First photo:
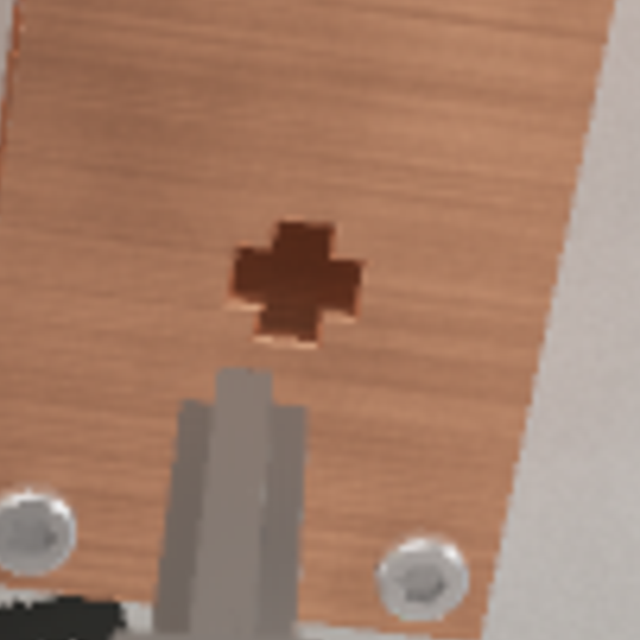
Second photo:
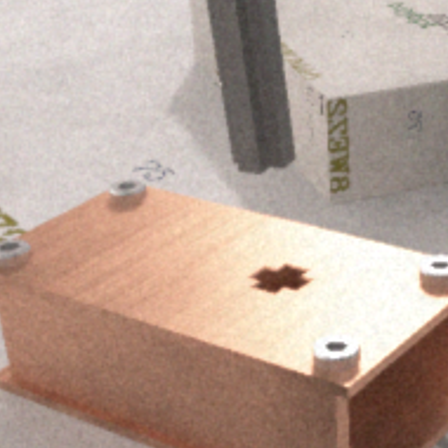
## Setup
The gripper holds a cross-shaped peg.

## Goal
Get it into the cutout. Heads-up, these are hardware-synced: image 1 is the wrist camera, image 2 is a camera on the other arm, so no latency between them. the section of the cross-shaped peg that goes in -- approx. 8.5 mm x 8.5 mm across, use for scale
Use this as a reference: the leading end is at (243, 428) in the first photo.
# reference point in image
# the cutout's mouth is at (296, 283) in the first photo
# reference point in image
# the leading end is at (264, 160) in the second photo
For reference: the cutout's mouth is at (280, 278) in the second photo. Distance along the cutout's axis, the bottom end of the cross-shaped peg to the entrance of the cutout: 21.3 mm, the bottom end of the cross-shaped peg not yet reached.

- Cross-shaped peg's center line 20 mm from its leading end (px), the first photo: (231, 555)
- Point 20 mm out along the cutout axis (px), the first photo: (310, 403)
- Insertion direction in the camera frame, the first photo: [0.00, -0.50, 0.87]
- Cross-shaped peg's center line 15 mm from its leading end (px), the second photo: (249, 60)
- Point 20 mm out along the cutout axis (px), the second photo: (272, 157)
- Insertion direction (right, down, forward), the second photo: [0.04, 0.83, 0.56]
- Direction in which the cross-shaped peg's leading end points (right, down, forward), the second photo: [0.11, 0.80, 0.59]
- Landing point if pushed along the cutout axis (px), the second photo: (273, 291)
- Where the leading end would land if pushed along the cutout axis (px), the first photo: (233, 298)
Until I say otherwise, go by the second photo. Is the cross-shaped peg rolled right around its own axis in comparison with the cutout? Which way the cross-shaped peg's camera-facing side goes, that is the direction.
Yes
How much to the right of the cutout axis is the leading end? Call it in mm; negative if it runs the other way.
-1.3
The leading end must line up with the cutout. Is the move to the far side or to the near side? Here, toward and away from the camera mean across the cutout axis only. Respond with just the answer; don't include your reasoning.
Far side
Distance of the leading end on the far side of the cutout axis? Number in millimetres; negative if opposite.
-4.5
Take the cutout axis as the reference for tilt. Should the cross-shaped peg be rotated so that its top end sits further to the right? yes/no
yes
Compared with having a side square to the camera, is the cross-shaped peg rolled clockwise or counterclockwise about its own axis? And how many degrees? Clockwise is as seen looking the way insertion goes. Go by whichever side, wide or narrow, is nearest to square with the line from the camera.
Clockwise, 33 degrees
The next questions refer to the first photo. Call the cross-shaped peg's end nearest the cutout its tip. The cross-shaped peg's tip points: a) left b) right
b
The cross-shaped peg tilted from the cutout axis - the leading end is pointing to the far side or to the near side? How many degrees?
Far side, 3 degrees
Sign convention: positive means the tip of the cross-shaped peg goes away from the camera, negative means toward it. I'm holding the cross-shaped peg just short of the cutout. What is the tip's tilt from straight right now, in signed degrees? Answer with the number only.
3
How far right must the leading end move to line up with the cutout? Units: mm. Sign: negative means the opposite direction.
4.6
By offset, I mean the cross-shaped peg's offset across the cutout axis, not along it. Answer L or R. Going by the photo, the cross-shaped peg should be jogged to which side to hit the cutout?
R
